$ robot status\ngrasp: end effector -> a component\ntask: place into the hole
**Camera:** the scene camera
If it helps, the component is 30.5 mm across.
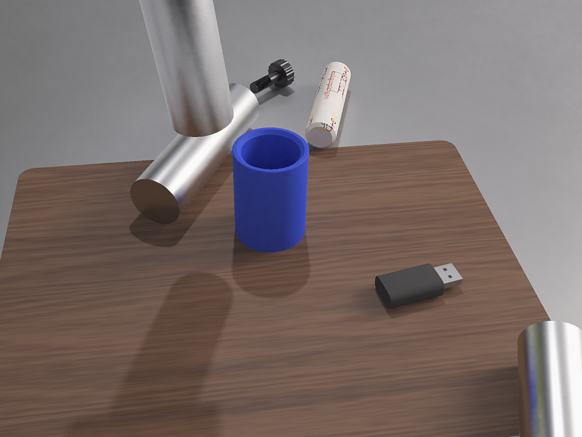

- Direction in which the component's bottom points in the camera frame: [0.10, 0.74, 0.67]
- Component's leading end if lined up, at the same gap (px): x=270, y=113
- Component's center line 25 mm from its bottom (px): x=192, y=73
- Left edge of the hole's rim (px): x=240, y=149

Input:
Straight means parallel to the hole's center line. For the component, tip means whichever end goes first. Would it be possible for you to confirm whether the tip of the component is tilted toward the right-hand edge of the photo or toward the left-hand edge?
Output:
It is tilted toward the right-hand edge.

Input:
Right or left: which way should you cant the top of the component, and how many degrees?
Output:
Right, 7 degrees
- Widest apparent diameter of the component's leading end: 63 px
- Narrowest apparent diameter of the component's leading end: 35 px
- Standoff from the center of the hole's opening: 20.9 mm
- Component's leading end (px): x=202, y=118
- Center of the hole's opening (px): x=270, y=148

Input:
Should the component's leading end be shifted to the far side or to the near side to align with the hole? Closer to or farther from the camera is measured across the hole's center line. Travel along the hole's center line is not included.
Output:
Far side

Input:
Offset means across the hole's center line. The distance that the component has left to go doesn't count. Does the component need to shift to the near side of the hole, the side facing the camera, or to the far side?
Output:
far
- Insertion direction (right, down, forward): [-0.02, 0.75, 0.66]
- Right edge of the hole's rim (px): x=300, y=147

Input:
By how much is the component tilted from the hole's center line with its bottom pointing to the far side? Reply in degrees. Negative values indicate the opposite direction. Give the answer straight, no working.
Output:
1
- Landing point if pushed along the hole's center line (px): x=205, y=153
